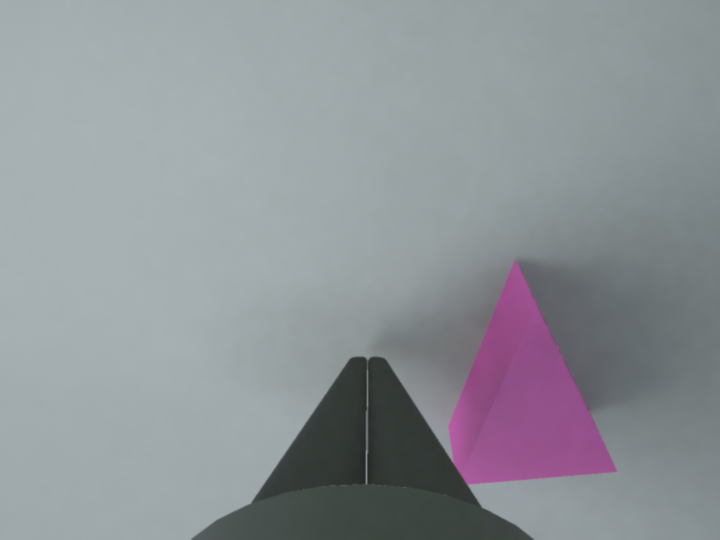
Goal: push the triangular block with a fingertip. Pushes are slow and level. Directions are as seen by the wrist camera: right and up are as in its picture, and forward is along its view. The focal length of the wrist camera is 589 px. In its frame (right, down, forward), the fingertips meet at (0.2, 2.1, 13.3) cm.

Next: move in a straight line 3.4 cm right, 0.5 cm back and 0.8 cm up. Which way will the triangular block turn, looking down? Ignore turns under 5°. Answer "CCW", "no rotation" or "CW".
CW

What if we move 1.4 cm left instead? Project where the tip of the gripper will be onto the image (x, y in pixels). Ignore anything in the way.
(306, 362)

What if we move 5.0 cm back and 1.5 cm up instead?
(372, 309)
